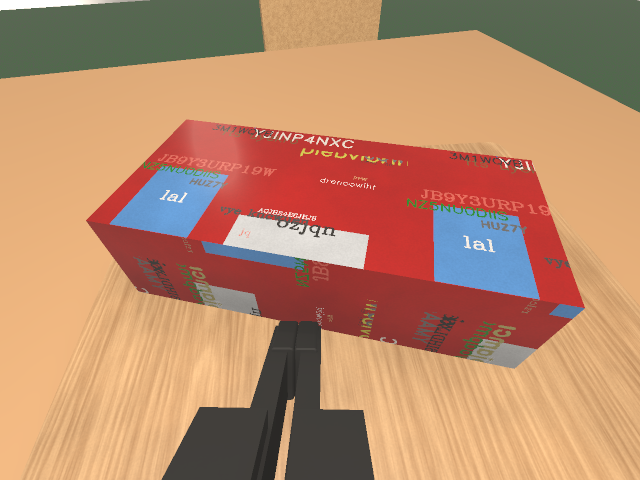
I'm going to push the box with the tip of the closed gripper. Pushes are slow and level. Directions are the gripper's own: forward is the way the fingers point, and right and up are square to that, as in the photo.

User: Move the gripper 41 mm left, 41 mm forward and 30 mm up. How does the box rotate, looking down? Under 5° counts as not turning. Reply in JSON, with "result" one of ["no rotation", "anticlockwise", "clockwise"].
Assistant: {"result": "clockwise"}

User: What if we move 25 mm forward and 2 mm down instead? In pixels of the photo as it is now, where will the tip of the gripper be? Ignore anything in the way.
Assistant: (302, 321)

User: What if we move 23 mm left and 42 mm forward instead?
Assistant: (262, 303)
